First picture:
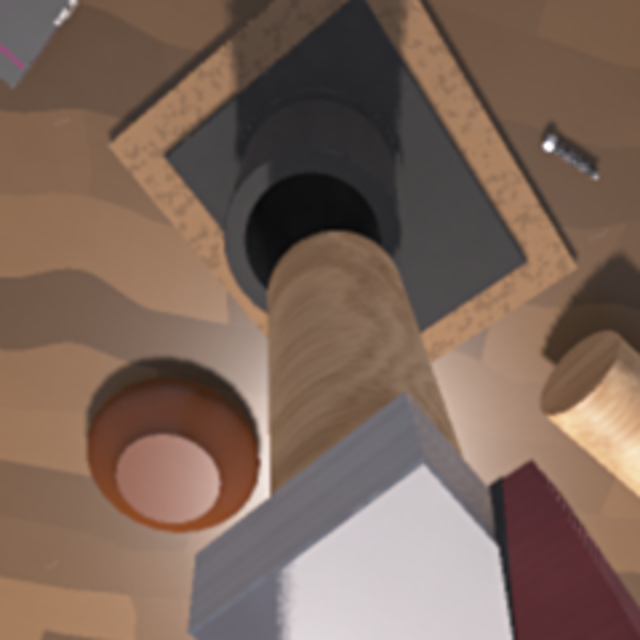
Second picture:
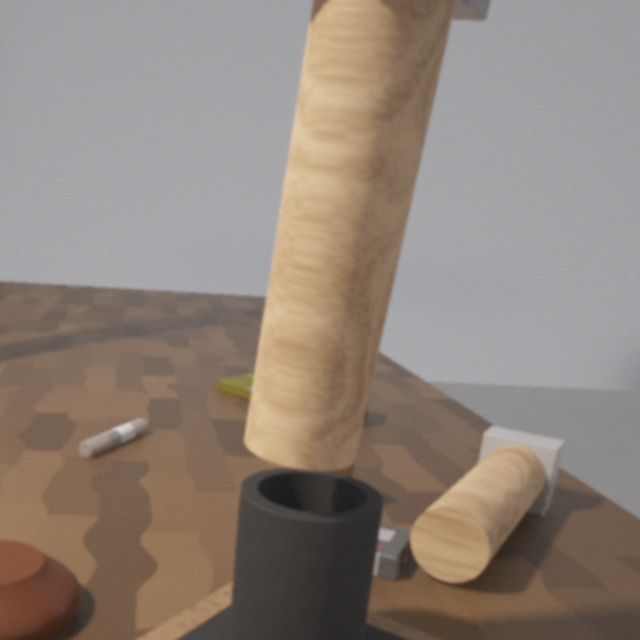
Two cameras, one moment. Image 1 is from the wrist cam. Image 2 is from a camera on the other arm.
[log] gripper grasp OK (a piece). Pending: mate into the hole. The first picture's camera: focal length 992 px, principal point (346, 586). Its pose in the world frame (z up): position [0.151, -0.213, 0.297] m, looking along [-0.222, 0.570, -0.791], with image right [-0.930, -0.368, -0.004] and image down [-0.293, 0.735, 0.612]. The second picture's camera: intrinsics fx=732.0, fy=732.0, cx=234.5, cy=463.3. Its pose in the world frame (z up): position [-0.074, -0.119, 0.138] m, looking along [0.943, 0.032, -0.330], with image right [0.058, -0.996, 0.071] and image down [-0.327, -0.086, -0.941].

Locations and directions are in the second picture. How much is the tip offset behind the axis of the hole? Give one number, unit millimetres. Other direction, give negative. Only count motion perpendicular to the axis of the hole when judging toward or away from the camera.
-9
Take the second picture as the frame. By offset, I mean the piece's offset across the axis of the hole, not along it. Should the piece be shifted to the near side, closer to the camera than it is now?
No
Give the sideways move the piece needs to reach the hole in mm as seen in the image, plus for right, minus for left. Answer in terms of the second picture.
+5 mm
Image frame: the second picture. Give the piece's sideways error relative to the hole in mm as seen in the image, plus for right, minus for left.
-5 mm
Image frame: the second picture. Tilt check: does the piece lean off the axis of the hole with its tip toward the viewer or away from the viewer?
away
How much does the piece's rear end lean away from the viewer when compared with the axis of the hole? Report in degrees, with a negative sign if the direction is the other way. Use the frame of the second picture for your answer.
-2
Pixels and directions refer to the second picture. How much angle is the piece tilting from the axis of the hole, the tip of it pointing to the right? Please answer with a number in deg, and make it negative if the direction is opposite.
-4
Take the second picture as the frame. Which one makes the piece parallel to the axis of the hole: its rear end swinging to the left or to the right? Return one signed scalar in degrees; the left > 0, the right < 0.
4
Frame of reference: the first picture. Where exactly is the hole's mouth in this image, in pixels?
(312, 243)
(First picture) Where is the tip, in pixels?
(335, 301)
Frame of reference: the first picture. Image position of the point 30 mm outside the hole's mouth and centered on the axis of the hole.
(308, 290)
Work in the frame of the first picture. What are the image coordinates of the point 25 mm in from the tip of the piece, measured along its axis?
(342, 341)
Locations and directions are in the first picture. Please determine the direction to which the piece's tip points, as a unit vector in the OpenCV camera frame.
[-0.07, -0.57, 0.82]
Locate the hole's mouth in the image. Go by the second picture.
(311, 491)
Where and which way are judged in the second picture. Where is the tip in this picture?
(299, 448)
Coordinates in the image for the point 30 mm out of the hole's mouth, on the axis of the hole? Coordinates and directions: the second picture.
(322, 393)
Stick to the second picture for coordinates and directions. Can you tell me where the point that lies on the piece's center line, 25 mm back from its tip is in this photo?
(316, 361)
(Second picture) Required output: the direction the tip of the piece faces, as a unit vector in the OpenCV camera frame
[-0.14, 0.92, 0.38]
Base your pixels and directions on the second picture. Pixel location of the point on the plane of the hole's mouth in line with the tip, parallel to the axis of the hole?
(294, 500)
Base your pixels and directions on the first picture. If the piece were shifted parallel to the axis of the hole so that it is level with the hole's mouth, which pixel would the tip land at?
(336, 276)
